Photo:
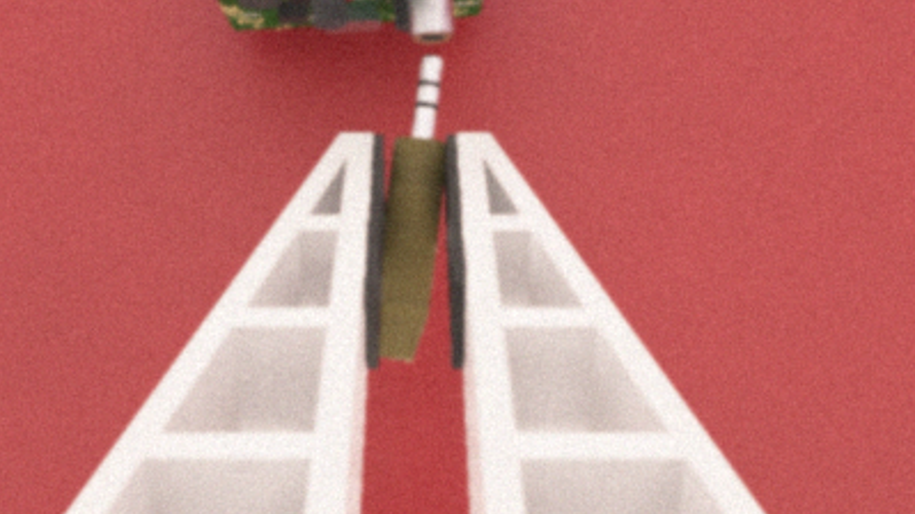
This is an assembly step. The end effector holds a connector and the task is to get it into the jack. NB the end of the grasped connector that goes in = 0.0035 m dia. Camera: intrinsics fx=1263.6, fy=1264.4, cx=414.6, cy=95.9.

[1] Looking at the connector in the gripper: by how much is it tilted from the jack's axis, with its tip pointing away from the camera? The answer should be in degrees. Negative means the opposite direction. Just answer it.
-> +1.4
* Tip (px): [432, 57]
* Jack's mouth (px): [432, 37]
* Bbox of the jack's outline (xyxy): [419, 33, 445, 41]
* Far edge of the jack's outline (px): [433, 41]
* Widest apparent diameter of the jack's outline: 26 px
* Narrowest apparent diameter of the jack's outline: 8 px
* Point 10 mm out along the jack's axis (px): [436, 99]
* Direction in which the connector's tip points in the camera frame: [0.13, -0.96, 0.26]
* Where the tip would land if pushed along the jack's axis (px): [432, 43]
